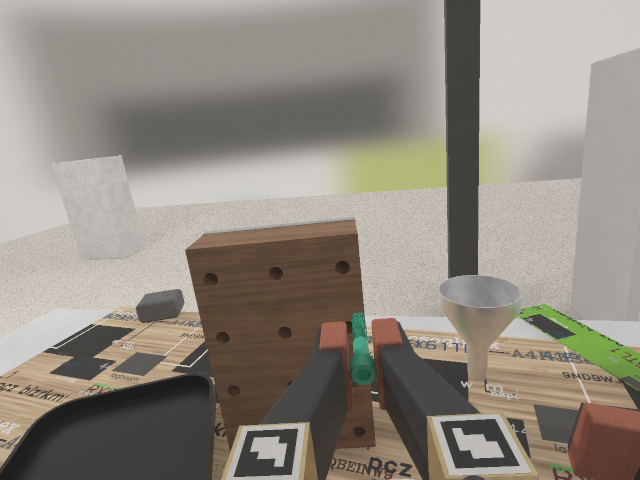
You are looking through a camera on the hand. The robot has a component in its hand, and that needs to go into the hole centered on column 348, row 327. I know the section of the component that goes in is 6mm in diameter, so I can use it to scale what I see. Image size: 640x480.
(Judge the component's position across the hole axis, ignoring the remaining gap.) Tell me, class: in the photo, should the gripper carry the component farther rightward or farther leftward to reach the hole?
It should carry it farther leftward.
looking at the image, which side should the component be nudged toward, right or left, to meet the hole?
left
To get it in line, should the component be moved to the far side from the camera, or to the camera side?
To the far side from the camera, 15.5 mm.
